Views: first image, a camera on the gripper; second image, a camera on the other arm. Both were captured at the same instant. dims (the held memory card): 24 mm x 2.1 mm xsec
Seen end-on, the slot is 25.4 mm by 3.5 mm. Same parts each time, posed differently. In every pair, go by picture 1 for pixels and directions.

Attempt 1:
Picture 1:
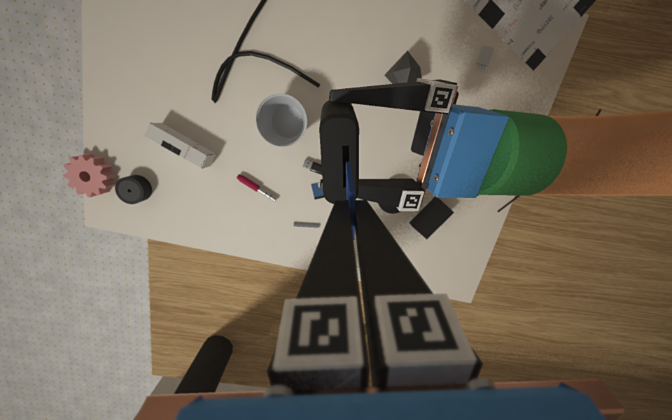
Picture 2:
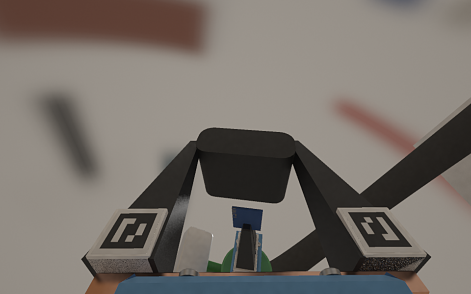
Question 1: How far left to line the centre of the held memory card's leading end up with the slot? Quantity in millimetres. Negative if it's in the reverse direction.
0.0
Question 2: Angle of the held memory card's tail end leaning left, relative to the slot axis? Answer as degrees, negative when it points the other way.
0
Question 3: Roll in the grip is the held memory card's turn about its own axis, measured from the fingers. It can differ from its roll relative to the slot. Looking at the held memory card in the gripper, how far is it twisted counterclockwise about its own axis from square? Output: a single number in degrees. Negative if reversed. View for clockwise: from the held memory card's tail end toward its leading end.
0
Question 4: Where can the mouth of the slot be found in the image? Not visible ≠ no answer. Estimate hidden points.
(346, 167)

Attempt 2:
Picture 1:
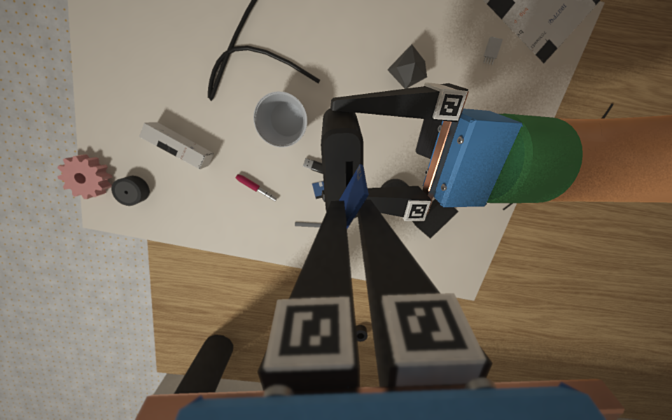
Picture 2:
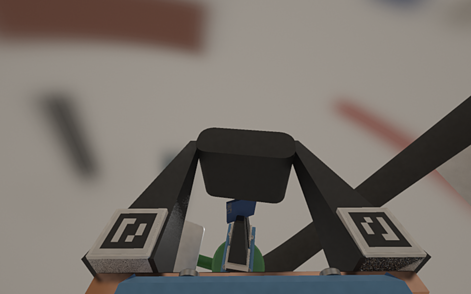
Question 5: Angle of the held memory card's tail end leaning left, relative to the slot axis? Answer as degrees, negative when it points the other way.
2
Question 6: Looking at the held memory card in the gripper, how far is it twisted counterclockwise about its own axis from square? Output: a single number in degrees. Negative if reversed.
-28
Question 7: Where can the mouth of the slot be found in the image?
(349, 183)

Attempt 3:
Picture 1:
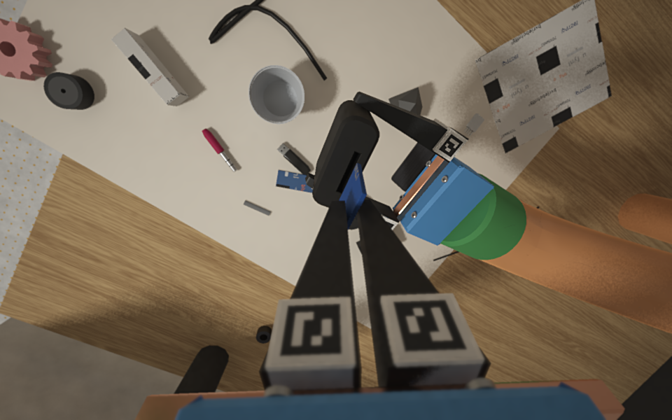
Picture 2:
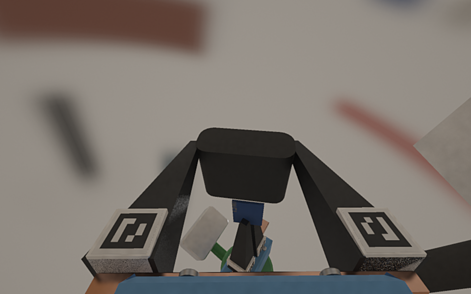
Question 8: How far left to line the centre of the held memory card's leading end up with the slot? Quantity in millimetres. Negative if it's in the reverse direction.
-0.2
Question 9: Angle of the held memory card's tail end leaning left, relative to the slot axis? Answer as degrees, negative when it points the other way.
0
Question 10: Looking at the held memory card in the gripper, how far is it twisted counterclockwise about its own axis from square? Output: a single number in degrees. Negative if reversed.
-24
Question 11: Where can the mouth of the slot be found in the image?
(348, 173)

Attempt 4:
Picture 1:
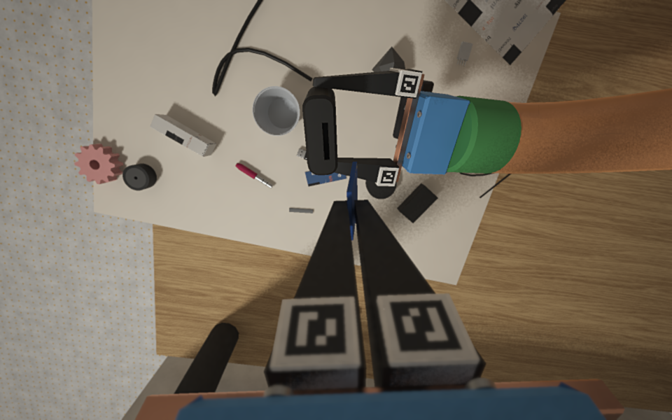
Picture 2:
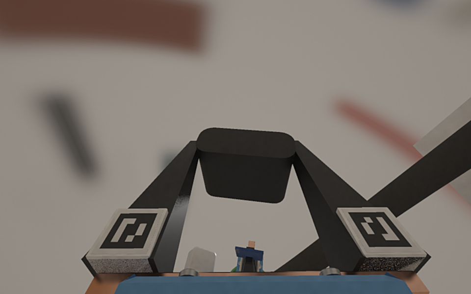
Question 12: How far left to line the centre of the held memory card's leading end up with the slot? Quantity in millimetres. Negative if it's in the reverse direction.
15.6
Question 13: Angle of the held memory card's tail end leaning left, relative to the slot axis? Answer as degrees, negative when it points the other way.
8
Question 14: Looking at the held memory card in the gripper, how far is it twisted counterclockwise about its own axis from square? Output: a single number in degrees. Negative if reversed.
1
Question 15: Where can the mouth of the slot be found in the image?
(326, 142)
